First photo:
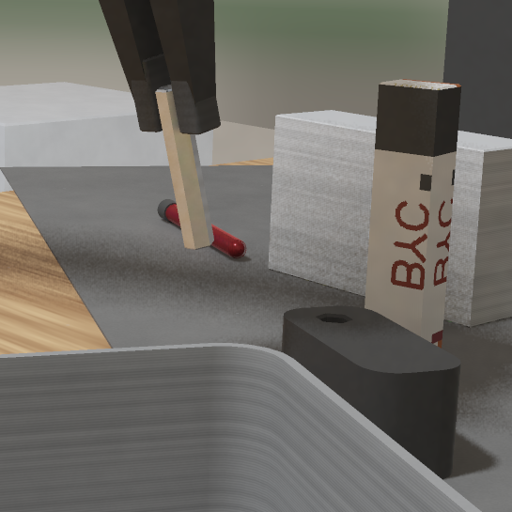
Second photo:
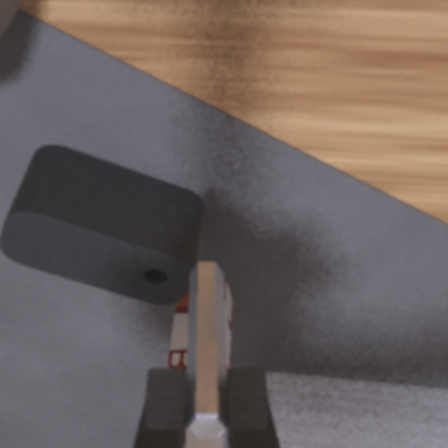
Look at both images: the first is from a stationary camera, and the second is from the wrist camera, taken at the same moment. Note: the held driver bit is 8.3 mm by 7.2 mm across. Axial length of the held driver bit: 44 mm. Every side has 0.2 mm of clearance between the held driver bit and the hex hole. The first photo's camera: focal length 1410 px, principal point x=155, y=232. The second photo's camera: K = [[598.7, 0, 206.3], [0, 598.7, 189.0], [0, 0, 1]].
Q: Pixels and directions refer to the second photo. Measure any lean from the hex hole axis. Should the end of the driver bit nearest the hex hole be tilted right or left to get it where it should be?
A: right

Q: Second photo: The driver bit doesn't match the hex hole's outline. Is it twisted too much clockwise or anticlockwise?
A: anticlockwise

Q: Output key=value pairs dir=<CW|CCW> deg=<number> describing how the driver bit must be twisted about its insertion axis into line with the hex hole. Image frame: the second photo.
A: dir=CW deg=23

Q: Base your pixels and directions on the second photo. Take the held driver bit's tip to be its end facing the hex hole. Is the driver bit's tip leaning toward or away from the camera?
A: It's leaning away from the camera.

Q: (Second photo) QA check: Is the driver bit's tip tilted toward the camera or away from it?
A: The tip is tilted 12° away from the camera.

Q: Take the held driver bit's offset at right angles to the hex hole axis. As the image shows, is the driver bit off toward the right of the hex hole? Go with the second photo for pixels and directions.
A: Yes

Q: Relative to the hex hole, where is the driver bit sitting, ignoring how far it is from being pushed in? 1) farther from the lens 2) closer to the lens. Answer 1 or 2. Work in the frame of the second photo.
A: 2
